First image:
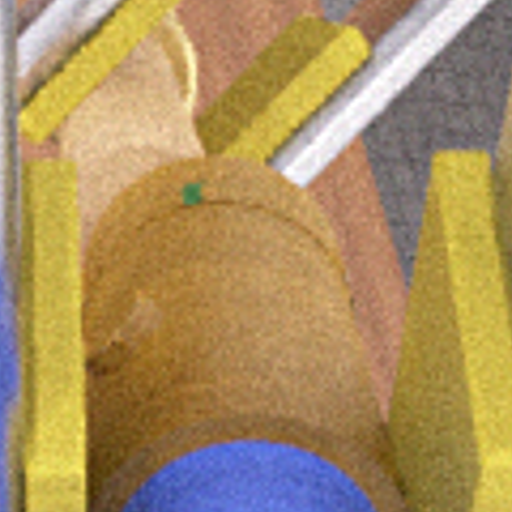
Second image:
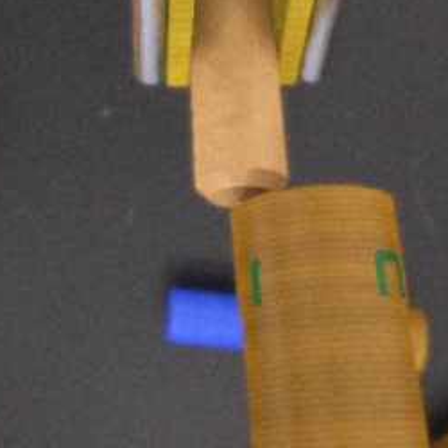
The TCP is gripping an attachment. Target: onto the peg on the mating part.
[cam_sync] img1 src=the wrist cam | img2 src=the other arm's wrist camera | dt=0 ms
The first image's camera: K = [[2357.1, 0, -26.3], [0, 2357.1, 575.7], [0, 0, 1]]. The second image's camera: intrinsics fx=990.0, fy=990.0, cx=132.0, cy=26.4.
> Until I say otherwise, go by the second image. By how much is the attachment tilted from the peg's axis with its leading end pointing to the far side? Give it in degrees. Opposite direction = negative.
-4.9
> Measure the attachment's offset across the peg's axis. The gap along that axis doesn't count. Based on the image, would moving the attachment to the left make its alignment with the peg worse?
No
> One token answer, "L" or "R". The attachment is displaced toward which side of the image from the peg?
R
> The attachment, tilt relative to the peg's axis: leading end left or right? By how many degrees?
left, 1.3°
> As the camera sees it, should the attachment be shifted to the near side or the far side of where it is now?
the near side
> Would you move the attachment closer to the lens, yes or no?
Yes
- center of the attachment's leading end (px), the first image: x=210, y=280
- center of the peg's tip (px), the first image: x=138, y=197
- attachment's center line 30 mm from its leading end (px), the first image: x=233, y=467
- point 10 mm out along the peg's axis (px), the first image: x=146, y=232
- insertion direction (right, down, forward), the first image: [0.02, -0.35, 0.94]
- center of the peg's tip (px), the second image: x=242, y=197
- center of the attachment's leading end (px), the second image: x=310, y=205
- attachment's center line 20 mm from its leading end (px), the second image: x=336, y=420
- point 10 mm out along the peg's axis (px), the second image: x=249, y=298
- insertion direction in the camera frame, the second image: [-0.01, -0.87, 0.49]
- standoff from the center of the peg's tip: 0.8 mm
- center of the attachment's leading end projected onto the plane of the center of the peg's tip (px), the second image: x=309, y=197
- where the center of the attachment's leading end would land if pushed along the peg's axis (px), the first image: x=209, y=277
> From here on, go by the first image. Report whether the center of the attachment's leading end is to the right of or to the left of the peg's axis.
right
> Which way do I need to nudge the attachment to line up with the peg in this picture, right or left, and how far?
Left, 4.6 mm
